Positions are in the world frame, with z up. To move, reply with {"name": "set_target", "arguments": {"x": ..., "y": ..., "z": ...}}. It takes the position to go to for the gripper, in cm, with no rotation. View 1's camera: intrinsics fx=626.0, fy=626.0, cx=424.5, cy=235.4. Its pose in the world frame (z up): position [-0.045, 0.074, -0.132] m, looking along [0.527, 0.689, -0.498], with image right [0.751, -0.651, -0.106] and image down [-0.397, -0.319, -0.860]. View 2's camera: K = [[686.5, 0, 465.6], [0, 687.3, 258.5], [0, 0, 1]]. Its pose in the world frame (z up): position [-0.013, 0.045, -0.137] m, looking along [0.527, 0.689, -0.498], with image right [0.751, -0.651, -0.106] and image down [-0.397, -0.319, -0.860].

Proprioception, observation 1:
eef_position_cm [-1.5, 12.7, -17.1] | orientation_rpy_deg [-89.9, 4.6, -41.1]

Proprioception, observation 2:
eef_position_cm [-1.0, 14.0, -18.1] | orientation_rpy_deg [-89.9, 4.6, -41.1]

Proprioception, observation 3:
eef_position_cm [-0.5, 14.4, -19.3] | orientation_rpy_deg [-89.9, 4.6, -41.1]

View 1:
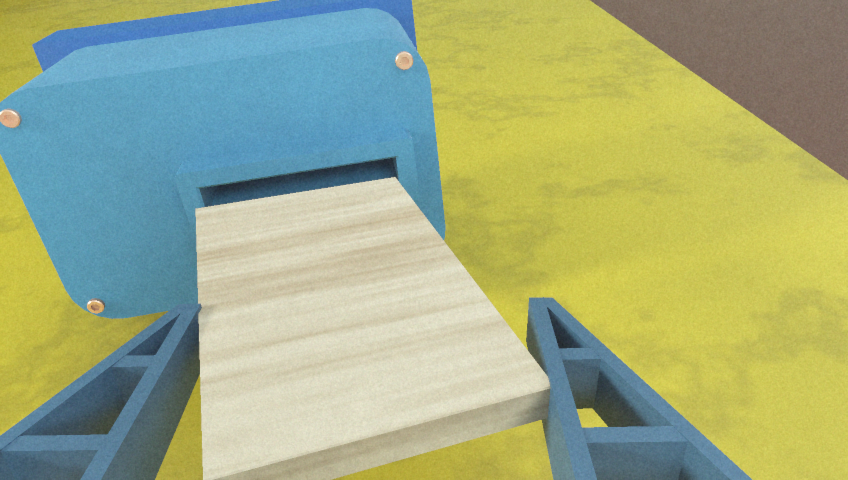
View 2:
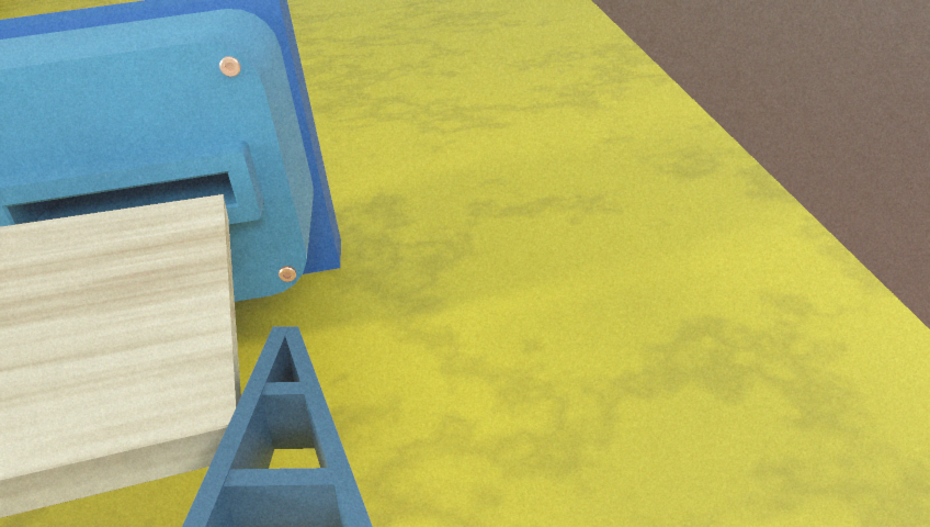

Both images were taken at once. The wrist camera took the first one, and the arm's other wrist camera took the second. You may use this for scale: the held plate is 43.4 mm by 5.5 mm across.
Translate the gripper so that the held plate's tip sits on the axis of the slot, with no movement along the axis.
{"name": "set_target", "arguments": {"x": -0.5, "y": 14.4, "z": -19.3}}

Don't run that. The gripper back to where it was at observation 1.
{"name": "set_target", "arguments": {"x": -1.5, "y": 12.7, "z": -17.1}}
